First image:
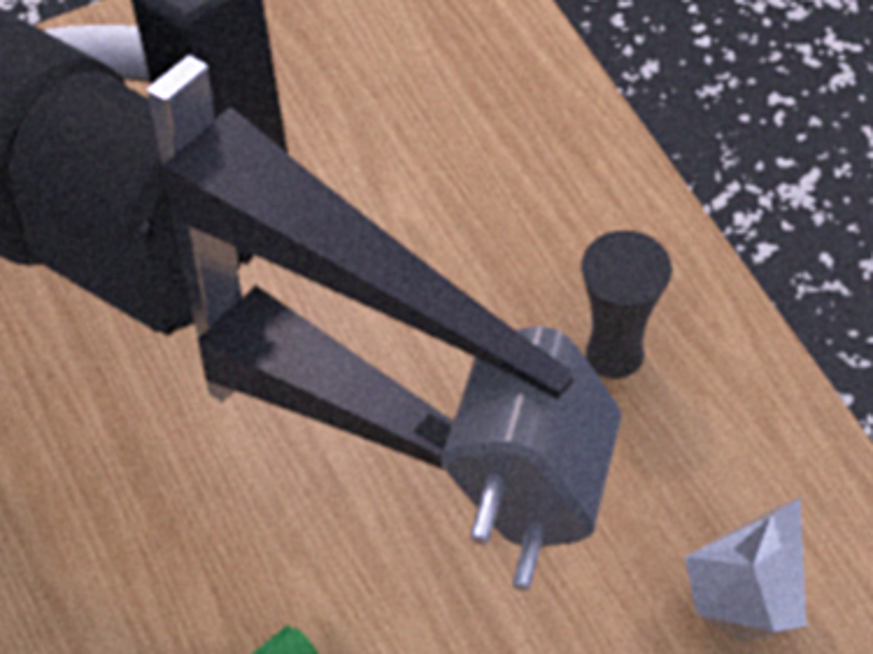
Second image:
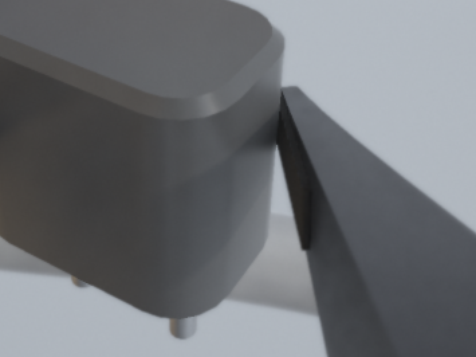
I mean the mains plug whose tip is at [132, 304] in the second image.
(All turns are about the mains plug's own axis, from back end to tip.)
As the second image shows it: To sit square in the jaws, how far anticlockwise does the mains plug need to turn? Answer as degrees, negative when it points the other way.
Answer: +32

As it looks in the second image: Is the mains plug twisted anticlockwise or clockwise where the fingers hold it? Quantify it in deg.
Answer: 32 degrees clockwise

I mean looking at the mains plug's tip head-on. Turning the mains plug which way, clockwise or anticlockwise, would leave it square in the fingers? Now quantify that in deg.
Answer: 32 degrees clockwise

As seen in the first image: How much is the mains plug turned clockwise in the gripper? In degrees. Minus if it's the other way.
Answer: -32
